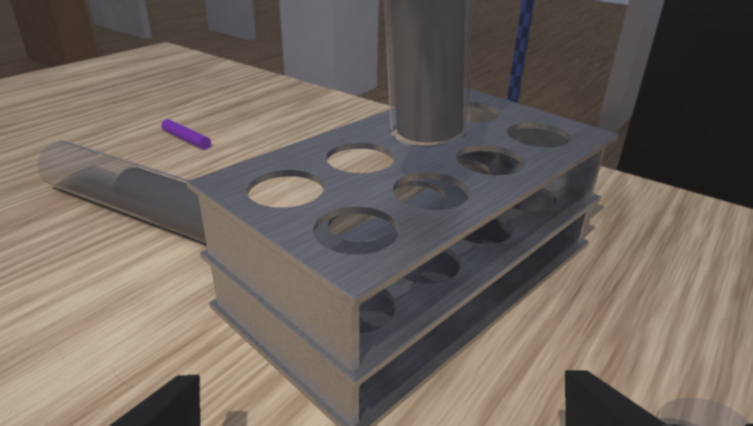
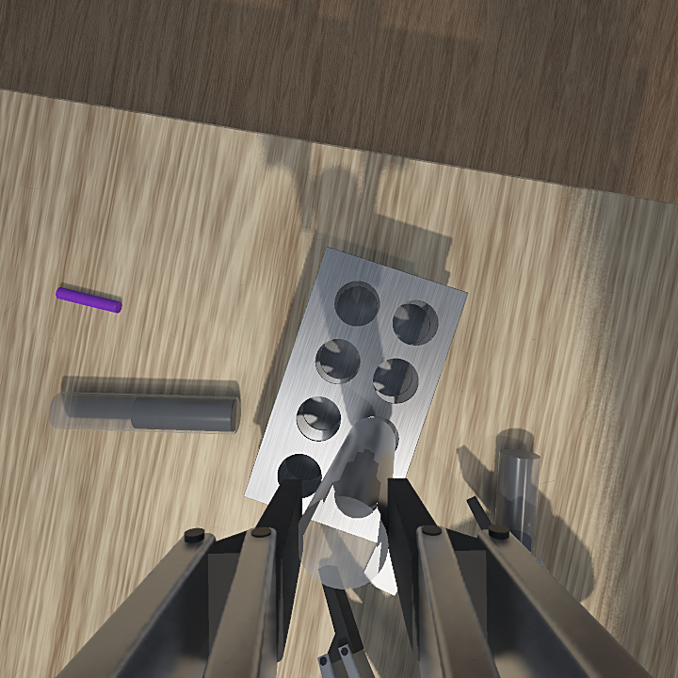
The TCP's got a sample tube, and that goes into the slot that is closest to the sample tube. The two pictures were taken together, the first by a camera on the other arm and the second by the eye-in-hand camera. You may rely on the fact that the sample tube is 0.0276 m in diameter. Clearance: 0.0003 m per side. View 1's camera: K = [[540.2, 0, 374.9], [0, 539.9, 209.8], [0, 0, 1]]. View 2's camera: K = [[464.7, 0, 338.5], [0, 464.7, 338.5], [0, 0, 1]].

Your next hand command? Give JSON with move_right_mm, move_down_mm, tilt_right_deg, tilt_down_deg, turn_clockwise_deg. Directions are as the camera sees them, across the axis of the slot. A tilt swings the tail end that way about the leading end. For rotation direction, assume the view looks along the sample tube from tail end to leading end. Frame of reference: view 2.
{"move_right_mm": 3.5, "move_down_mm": 3.4, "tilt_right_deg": 5, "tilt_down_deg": 0, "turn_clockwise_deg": 0}
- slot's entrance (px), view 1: [431, 190]
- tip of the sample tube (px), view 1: [429, 133]
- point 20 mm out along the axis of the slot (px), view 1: [435, 140]
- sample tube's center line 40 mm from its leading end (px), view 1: [427, 16]
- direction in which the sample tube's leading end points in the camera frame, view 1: [0.06, 0.87, 0.48]
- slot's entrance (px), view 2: [376, 438]
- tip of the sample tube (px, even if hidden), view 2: [371, 440]
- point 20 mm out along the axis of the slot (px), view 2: [377, 446]
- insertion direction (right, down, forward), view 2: [0.04, -0.01, 1.00]
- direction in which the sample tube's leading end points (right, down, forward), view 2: [0.14, -0.01, 0.99]
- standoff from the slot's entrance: 21 mm
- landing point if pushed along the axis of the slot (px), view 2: [370, 433]
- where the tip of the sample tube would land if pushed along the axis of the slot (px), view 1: [425, 183]
